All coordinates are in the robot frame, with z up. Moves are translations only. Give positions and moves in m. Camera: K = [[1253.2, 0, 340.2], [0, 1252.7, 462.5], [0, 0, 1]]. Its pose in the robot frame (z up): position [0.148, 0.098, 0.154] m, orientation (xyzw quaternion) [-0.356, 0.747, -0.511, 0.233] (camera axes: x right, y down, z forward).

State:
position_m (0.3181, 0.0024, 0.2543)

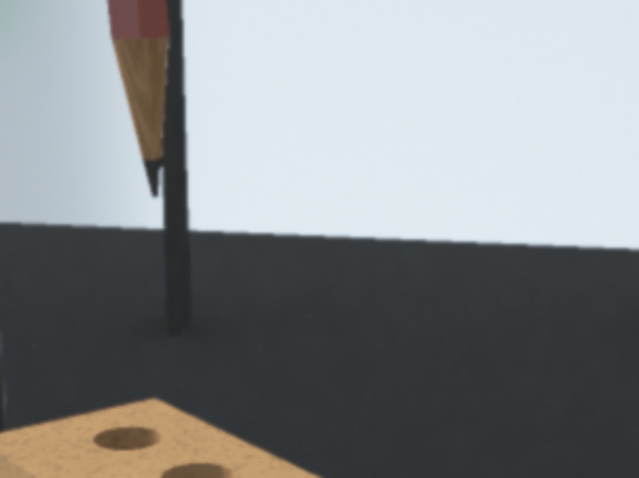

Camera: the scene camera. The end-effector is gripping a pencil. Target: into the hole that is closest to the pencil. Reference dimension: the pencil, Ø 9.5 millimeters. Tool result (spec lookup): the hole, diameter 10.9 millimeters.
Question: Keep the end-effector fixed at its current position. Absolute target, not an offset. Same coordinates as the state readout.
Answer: (0.3181, 0.0024, 0.2543)
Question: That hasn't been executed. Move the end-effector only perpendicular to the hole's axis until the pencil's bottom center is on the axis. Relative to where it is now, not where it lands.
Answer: (0.0023, 0.0054, 0.0000)
